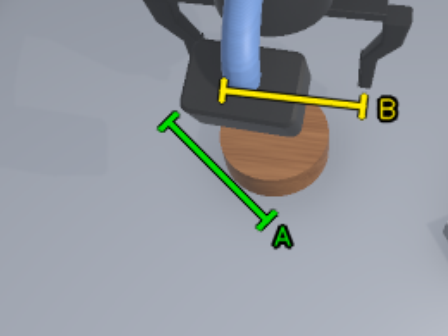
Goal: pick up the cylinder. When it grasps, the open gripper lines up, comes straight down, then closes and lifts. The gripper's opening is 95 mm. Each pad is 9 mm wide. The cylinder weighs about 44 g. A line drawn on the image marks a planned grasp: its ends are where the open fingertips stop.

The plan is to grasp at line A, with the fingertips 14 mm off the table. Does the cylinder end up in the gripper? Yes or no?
No
